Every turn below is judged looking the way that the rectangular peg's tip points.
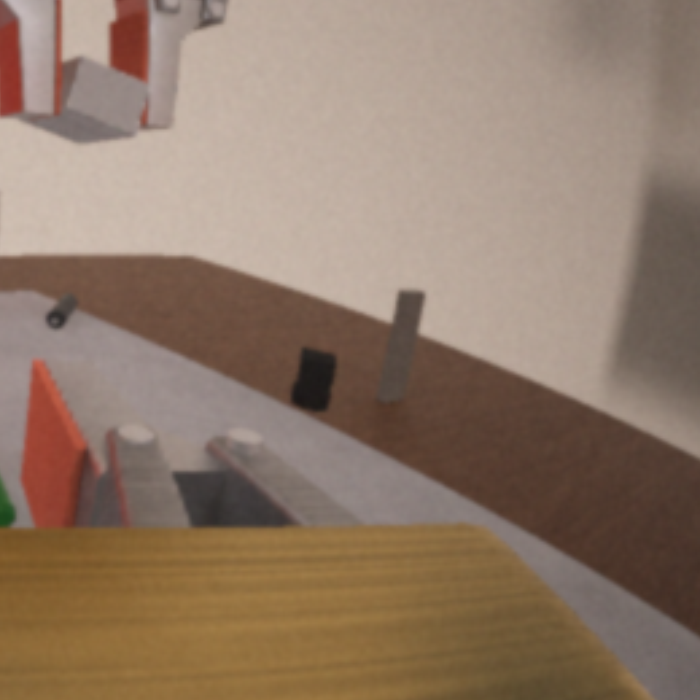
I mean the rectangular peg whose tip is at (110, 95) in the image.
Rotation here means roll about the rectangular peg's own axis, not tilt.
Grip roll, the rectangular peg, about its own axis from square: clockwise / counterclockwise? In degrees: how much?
16.1° counterclockwise
